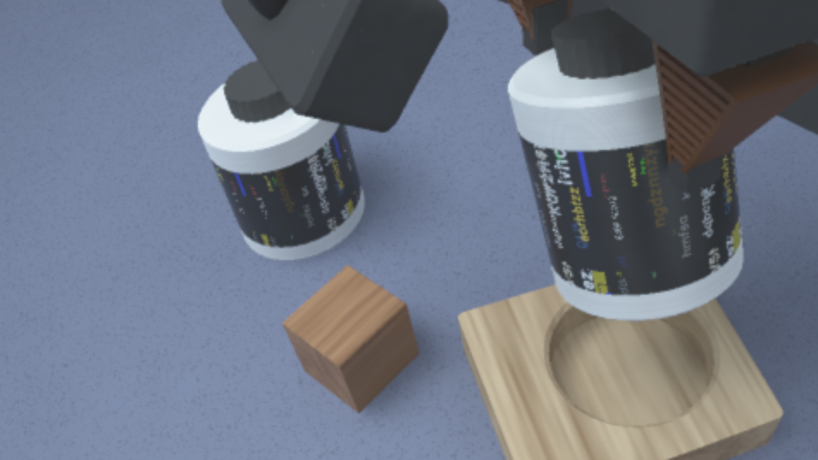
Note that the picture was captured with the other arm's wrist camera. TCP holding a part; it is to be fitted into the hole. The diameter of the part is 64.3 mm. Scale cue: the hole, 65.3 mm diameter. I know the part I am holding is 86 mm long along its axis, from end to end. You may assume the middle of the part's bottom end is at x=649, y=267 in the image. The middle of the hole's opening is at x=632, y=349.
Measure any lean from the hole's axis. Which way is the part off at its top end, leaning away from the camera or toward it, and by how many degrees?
Away from the camera, 15°

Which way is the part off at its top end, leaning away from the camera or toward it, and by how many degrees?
Away from the camera, 15°

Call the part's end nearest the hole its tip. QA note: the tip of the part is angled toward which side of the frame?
Right

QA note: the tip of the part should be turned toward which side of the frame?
Left

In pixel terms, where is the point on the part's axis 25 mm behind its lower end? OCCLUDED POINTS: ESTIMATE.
x=638, y=202

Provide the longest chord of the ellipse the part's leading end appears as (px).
176

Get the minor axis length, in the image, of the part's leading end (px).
95

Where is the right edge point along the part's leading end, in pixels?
x=737, y=262

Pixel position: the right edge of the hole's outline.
x=715, y=362

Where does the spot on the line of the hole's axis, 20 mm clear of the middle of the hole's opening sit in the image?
x=636, y=318

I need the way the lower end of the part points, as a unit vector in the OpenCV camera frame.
[0.22, 0.75, 0.62]

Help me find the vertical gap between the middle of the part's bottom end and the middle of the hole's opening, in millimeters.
49

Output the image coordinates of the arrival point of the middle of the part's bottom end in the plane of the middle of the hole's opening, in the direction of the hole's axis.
x=637, y=350

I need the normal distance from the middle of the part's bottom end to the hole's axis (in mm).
2
